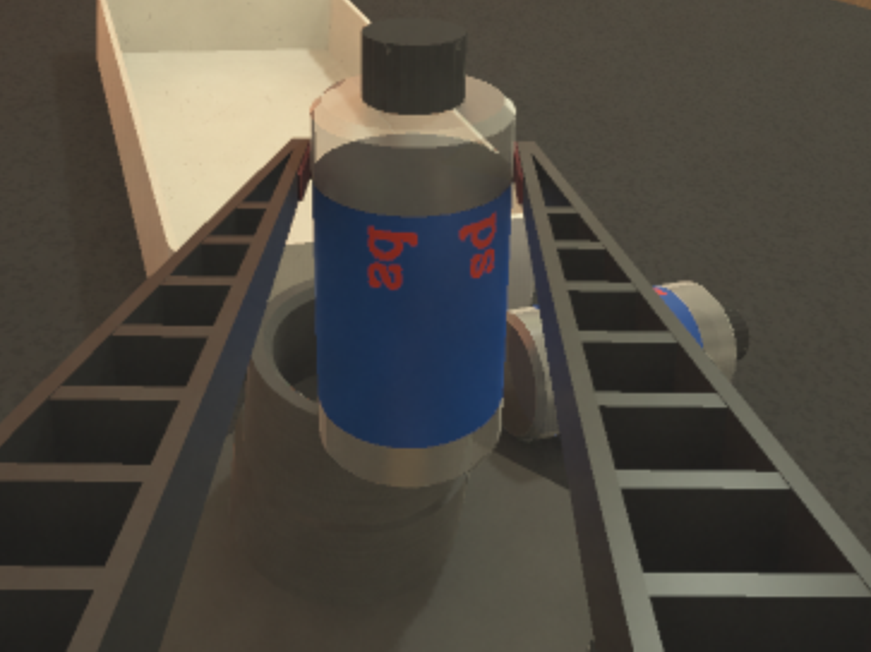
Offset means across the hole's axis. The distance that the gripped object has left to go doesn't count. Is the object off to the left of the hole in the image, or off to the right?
It's off to the right.
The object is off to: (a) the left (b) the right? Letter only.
b
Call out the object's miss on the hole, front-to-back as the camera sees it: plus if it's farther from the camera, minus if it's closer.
-27.9 mm
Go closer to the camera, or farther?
Farther.
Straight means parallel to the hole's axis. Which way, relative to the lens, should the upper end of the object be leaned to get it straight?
Toward the lens
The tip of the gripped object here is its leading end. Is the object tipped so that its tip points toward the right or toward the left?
Its tip points toward the right.
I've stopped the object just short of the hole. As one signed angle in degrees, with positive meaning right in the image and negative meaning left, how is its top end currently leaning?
-7.0°
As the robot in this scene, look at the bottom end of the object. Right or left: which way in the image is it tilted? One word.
right
